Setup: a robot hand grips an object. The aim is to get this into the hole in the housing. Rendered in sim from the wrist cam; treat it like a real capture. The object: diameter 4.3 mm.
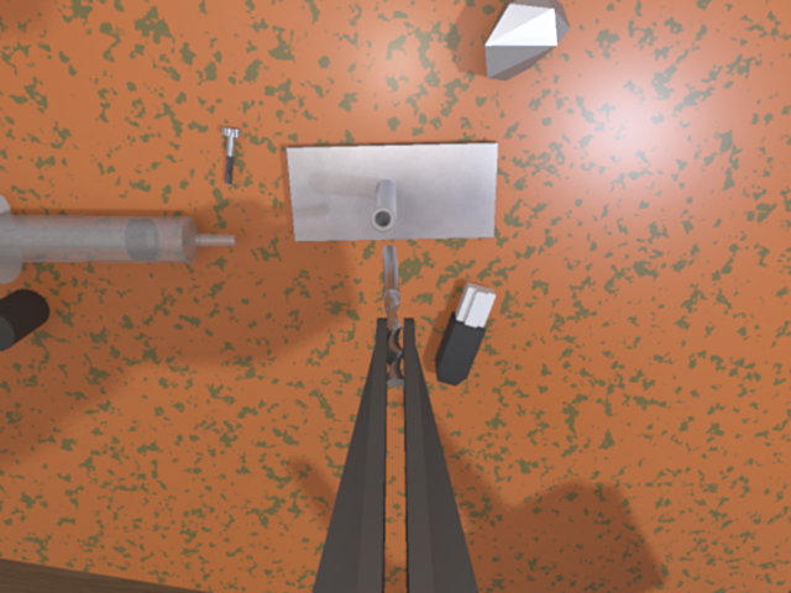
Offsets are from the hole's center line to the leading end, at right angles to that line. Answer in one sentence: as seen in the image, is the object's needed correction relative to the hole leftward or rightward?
Its needed correction is leftward.
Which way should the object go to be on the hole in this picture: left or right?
left
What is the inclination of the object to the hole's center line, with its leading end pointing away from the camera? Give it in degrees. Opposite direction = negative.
-8
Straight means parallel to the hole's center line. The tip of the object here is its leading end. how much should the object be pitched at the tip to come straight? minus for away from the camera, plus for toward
-8°
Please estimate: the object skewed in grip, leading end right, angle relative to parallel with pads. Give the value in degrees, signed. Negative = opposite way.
-2
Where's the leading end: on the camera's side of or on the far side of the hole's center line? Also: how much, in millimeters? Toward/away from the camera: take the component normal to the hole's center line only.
9 mm to the far side
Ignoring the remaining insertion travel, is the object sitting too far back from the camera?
Yes.
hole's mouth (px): (382, 219)
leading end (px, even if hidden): (389, 250)
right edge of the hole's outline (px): (390, 220)
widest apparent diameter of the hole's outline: 15 px
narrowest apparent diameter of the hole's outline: 15 px
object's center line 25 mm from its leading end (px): (391, 290)
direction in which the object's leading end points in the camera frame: [-0.03, -0.49, 0.87]
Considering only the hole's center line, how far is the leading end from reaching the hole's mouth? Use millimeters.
Unclear from nearly end-on: roughly 0 to 6 mm. A look from the side would help.
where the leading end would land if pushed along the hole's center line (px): (389, 250)
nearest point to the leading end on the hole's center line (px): (382, 220)
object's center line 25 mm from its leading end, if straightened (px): (388, 278)
